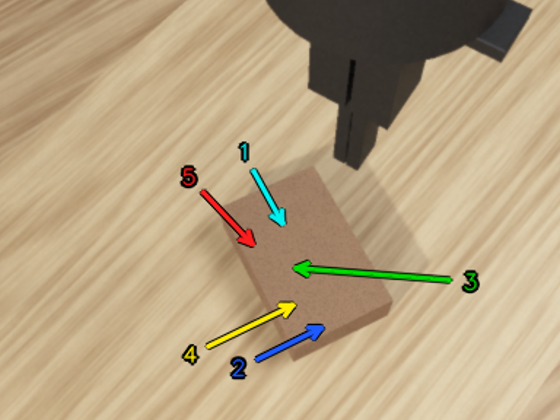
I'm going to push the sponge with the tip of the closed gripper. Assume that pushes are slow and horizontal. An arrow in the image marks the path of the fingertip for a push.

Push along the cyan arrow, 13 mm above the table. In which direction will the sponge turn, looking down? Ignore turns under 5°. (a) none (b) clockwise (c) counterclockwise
a
